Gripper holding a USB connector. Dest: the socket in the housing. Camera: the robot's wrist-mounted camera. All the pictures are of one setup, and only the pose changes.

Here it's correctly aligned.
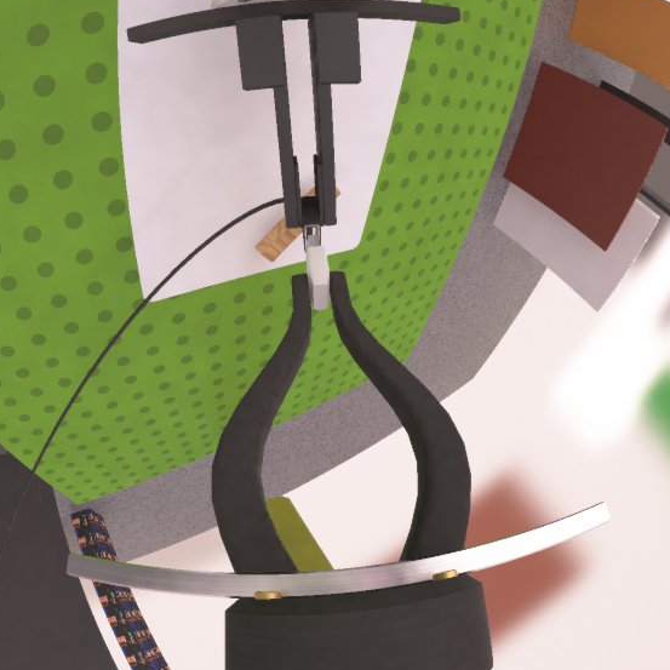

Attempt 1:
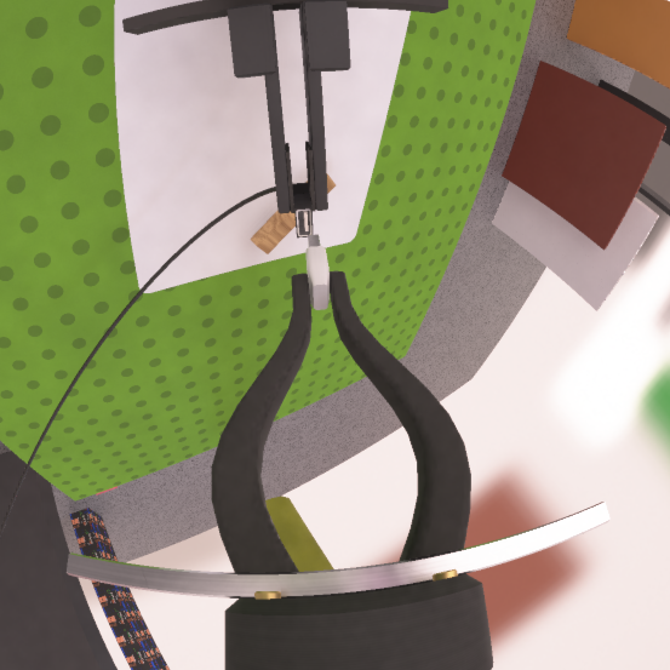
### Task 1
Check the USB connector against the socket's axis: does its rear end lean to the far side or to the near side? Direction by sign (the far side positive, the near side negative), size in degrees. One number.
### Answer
0.1

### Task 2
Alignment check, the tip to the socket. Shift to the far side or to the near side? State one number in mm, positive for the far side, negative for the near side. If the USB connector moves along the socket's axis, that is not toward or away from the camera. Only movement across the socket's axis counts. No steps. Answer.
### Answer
-4.8

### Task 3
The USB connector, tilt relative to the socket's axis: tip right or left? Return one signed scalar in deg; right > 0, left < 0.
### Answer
0.1

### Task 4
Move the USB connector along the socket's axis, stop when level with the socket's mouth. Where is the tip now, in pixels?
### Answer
[311, 231]

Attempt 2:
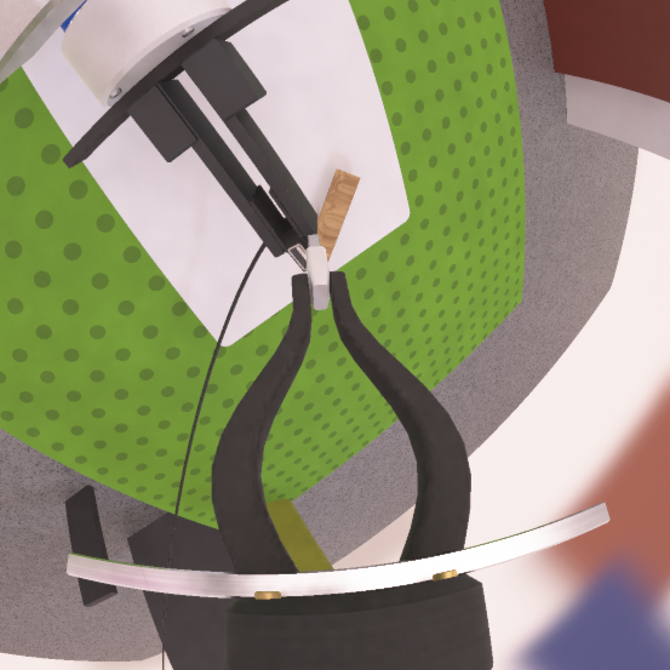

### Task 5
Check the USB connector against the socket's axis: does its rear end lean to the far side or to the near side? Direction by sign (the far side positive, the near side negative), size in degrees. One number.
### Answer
0.0

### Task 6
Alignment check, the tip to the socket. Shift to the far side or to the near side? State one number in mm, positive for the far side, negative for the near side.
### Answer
5.1

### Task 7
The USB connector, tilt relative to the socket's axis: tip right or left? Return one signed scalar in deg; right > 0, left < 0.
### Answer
0.0

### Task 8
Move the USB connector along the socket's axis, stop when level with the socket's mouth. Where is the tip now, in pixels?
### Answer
[313, 246]

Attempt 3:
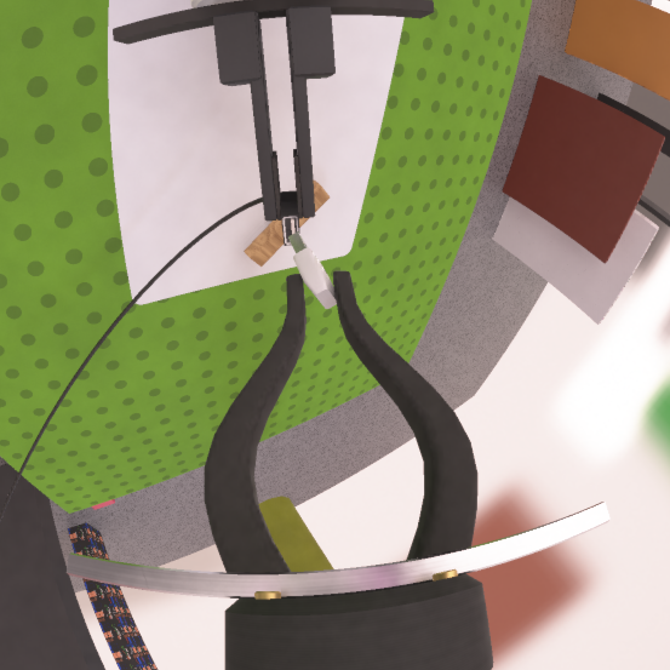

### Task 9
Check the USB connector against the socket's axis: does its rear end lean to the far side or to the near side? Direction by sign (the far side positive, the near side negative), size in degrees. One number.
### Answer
13.1

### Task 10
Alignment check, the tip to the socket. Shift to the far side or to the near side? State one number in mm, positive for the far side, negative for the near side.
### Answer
-0.2

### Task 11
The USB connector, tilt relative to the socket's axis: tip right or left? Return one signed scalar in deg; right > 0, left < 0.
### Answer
-15.9

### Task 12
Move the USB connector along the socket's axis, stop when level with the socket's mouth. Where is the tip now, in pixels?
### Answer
[297, 230]

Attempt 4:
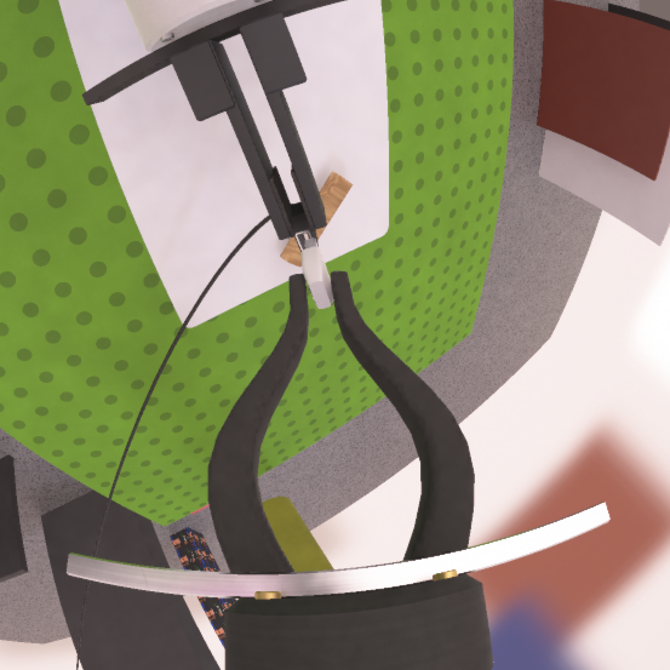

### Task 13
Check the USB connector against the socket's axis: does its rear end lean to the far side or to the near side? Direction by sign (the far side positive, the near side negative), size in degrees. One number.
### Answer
-5.6

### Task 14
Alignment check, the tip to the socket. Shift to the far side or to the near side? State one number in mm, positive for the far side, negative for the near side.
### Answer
-0.5

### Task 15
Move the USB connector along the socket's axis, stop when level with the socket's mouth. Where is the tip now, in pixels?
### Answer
[312, 244]
